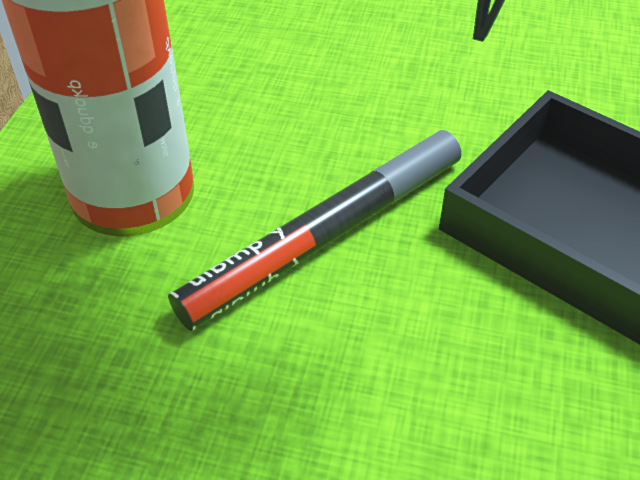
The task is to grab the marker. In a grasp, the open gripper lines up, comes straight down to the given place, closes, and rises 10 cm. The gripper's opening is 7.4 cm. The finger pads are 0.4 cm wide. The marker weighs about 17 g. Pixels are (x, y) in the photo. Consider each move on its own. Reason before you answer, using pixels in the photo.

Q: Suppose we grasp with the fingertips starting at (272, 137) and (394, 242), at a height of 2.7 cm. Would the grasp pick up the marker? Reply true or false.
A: Way in: clear.
Between the pads: nothing. They close 1.1 cm short of it.
Answer: false

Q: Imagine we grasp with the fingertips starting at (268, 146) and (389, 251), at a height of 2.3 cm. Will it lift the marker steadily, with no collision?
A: Way in: clear.
Between the pads: nothing. They close 0.7 cm short of it.
Answer: No.
